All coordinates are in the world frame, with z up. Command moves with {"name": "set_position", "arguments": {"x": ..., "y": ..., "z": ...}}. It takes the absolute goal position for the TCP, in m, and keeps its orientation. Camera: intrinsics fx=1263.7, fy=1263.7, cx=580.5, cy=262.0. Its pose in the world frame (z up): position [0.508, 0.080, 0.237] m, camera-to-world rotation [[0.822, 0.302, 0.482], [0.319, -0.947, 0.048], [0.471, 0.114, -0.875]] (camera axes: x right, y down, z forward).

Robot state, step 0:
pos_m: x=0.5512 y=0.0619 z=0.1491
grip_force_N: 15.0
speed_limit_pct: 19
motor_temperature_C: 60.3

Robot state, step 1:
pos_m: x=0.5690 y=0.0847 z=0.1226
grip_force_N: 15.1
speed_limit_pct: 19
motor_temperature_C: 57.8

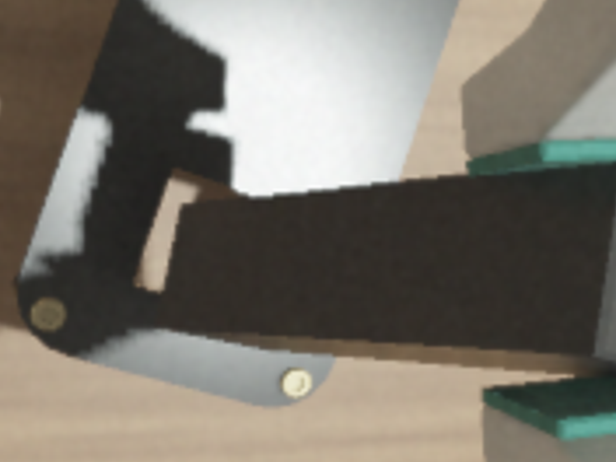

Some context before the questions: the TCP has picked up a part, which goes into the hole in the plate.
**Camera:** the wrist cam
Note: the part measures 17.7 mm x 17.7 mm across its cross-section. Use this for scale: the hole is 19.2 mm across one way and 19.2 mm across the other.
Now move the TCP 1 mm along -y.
{"name": "set_position", "arguments": {"x": 0.5690, "y": 0.0837, "z": 0.1226}}
